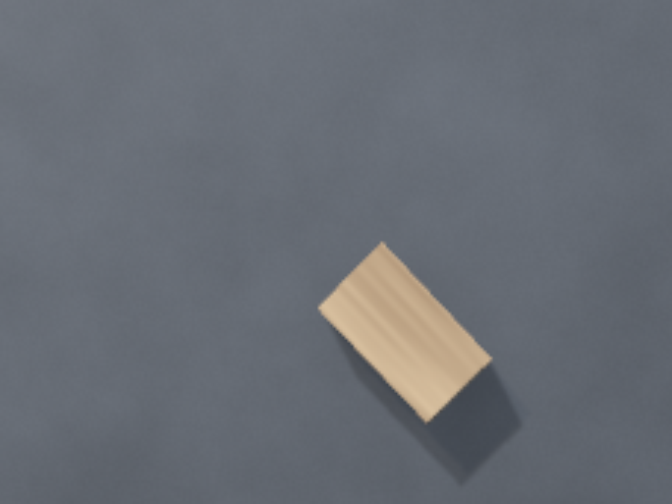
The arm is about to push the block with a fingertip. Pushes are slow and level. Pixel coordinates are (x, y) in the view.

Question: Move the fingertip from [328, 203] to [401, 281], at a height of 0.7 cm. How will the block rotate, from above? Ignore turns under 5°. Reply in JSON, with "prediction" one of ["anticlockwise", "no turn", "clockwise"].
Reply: {"prediction": "clockwise"}
